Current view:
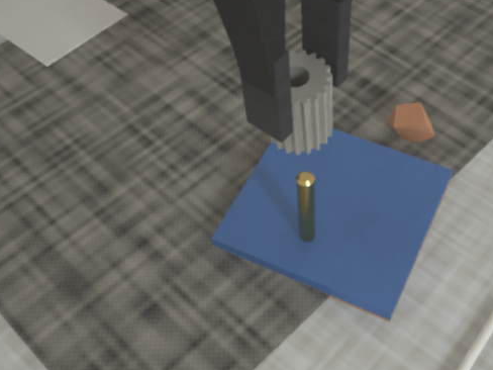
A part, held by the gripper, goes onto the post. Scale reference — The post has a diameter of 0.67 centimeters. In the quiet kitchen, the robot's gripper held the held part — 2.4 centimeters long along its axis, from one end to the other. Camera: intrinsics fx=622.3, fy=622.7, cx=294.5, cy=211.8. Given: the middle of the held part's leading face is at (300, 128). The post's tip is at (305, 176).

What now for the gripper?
Shift the part 0.10 cm right and 0.21 cm to the far side. Then guide it straight on.

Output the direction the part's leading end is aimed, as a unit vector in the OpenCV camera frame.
[0.06, 0.50, 0.86]

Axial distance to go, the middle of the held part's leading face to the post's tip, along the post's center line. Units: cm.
2.98 cm

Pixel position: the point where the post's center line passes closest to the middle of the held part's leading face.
(303, 122)

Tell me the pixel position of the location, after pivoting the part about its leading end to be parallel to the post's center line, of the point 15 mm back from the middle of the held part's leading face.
(298, 95)

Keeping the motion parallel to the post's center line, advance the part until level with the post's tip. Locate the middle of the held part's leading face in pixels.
(302, 181)

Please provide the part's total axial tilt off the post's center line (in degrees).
2
